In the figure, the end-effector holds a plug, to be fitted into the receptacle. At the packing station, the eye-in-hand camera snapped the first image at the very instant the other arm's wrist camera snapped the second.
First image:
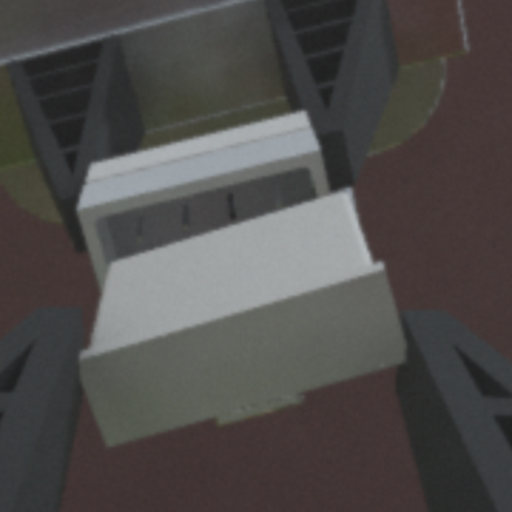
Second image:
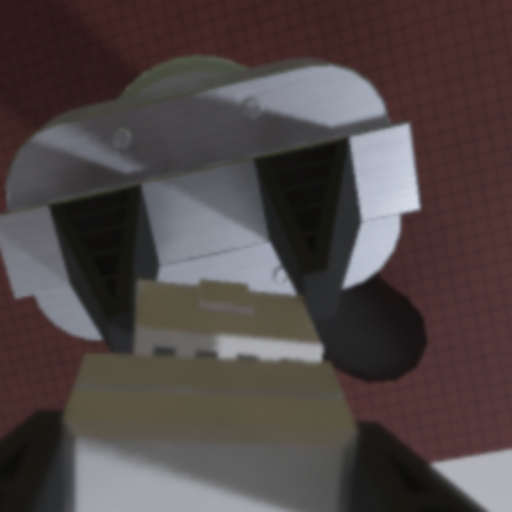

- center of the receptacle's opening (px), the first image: (209, 225)
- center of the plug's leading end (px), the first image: (237, 262)
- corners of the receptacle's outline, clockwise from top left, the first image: (92, 218), (310, 165), (325, 232), (112, 284)
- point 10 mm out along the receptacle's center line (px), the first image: (210, 251)
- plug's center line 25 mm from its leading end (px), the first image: (241, 352)
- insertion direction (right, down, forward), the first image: [0.00, -0.38, 0.93]
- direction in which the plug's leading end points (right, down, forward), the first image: [0.01, -0.38, 0.92]
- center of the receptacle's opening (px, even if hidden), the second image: (206, 402)
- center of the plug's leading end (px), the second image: (226, 363)
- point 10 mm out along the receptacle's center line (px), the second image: (205, 377)
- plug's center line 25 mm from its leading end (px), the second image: (220, 316)
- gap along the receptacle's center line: 18.4 mm
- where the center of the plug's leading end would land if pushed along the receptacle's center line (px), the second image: (230, 409)
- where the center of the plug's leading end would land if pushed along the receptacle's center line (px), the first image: (232, 214)
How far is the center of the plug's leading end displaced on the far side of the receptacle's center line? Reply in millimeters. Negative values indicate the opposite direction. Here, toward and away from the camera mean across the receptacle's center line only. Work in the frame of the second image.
+1.0
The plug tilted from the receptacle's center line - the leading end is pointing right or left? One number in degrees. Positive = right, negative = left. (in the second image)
+1
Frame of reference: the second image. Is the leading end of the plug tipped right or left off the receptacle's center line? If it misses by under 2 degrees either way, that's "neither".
neither
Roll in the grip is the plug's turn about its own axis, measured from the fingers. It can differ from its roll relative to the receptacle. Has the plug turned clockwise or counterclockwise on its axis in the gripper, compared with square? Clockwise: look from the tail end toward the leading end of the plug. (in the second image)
counterclockwise
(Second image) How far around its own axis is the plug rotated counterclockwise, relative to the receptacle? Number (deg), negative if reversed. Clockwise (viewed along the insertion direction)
+4
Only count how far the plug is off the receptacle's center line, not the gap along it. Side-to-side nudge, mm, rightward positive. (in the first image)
-2.9 mm
